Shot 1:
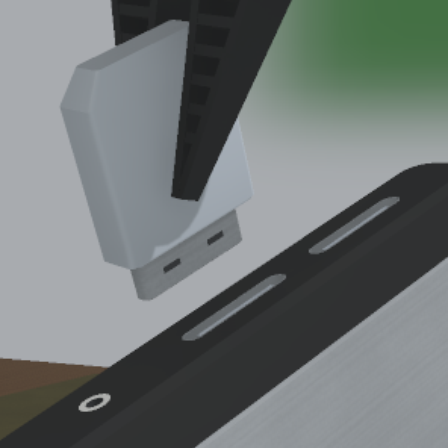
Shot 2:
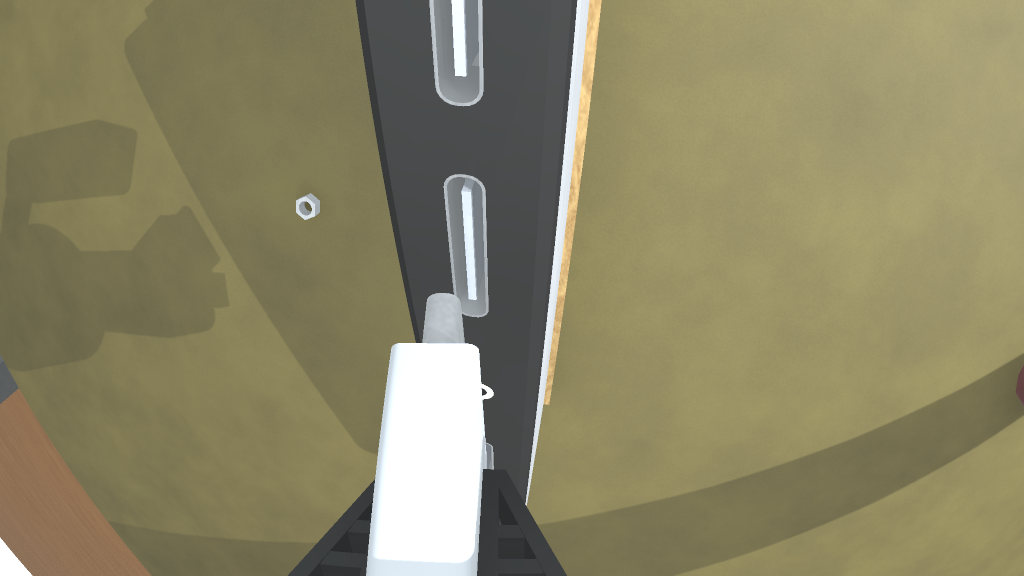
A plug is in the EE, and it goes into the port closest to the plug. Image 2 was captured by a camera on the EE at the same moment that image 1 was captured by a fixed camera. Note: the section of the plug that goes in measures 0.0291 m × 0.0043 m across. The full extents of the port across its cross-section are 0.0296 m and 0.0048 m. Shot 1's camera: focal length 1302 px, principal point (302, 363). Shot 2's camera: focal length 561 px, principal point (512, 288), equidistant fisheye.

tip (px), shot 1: (191, 268)
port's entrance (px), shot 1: (235, 306)
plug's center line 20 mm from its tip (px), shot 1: (170, 182)
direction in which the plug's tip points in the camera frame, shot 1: [0.17, 0.83, 0.53]
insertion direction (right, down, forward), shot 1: [0.30, 0.86, 0.41]
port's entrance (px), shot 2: (468, 254)
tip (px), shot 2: (451, 355)
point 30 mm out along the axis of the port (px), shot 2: (415, 438)
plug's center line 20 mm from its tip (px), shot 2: (443, 486)
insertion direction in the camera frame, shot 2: [0.17, -0.76, 0.63]
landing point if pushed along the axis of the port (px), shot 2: (470, 286)
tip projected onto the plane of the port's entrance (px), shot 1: (211, 322)
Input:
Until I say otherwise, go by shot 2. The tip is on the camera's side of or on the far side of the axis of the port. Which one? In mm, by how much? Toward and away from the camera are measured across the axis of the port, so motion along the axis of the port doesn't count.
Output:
7.2 mm to the far side
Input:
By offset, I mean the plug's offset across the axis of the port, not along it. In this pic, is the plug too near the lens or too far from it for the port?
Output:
Too far
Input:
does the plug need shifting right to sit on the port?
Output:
no
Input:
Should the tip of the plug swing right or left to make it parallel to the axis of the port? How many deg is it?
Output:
10° right
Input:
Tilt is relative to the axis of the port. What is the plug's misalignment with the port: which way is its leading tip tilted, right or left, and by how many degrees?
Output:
Left, 10 degrees
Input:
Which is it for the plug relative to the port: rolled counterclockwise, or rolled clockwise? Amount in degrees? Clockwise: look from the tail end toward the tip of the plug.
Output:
0°
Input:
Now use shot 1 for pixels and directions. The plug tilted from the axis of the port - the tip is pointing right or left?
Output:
left
